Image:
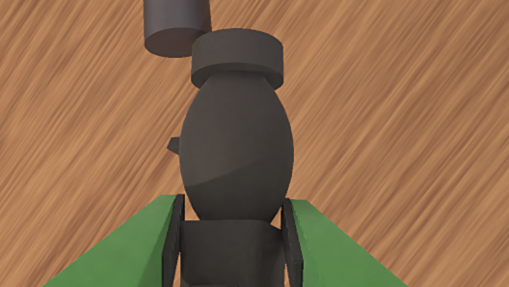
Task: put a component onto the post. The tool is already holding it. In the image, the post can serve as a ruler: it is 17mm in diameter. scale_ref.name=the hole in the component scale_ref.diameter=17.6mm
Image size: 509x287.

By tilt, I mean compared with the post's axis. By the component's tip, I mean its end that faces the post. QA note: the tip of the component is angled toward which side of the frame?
Right

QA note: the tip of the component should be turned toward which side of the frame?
Left

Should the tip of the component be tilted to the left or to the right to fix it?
The tip should be tilted to the left.

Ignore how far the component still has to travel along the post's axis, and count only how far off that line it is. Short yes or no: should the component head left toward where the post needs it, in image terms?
Yes

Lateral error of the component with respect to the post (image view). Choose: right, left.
Right
